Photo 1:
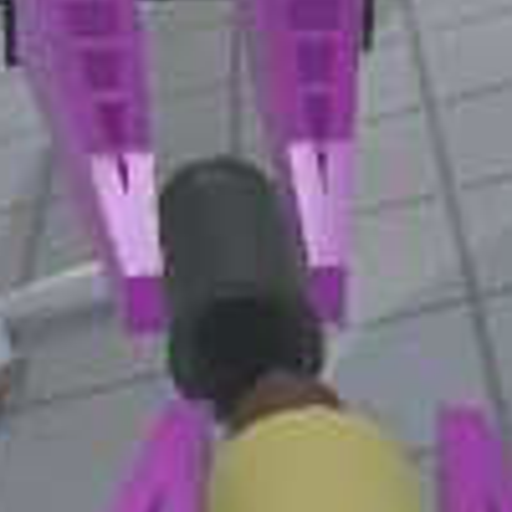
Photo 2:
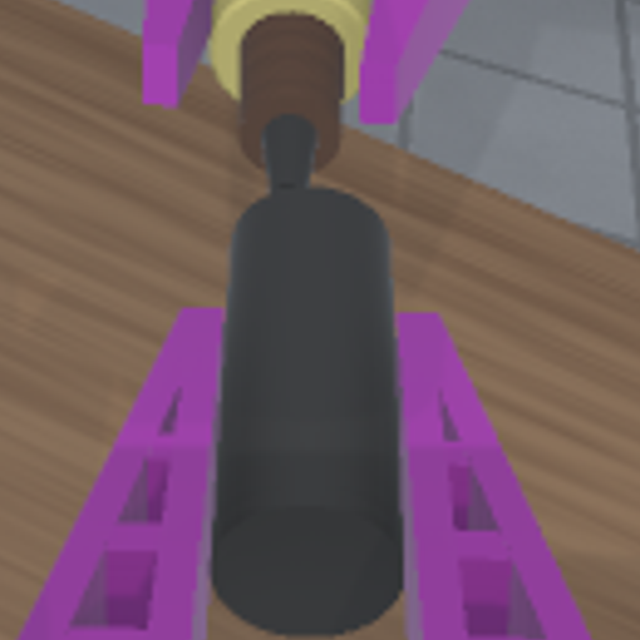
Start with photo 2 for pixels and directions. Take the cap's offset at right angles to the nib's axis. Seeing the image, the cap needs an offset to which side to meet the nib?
The left
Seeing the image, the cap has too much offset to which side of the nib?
The right
